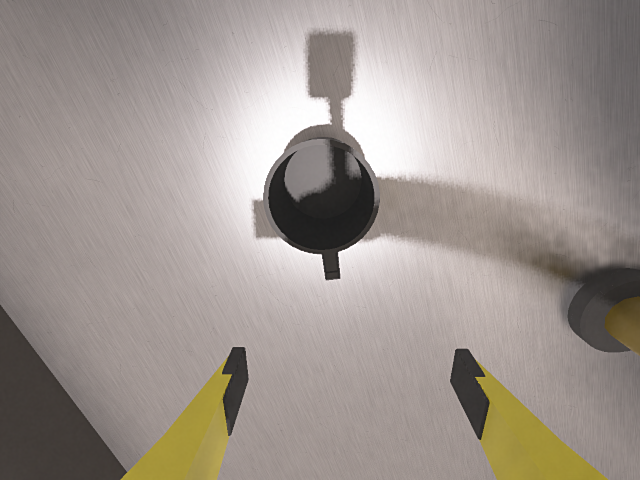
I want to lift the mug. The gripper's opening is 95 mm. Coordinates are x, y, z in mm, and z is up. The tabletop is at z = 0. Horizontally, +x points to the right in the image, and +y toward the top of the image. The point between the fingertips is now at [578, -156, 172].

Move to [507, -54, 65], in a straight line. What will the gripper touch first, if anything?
The mug

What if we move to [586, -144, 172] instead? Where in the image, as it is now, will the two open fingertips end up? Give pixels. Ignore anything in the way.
[261, 342] and [472, 344]

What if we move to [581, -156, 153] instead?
[260, 338] and [442, 339]
